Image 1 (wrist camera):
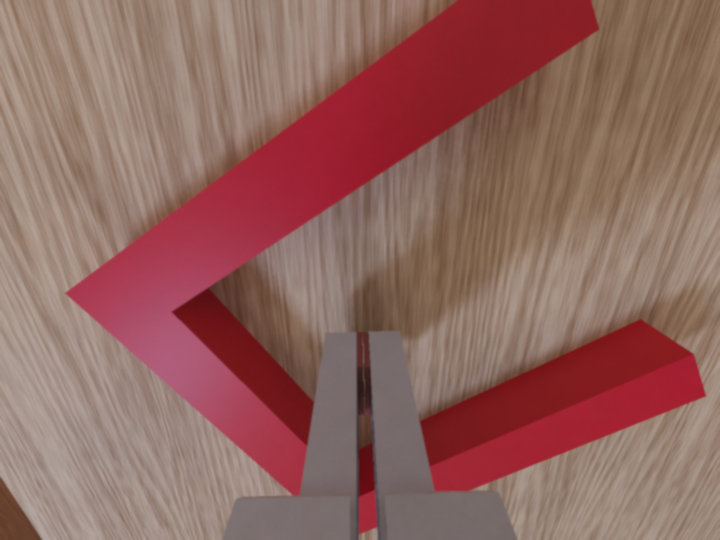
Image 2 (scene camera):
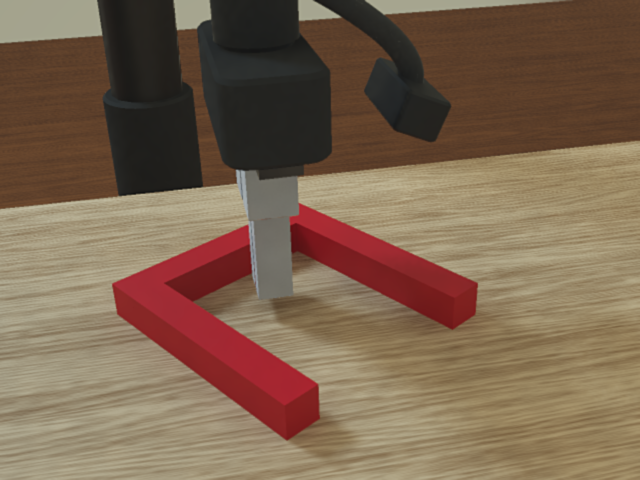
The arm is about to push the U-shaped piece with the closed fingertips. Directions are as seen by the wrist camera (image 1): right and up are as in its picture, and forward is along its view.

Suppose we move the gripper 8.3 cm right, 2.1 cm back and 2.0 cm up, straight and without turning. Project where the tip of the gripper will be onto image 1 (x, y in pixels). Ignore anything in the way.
(636, 307)

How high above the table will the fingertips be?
2.4 cm

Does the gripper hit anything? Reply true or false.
false

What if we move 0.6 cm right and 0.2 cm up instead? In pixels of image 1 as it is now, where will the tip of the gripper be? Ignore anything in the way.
(378, 350)

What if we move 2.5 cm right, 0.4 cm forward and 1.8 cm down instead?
(428, 397)

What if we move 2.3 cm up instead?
(363, 292)

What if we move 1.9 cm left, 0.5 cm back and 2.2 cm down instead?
(309, 421)
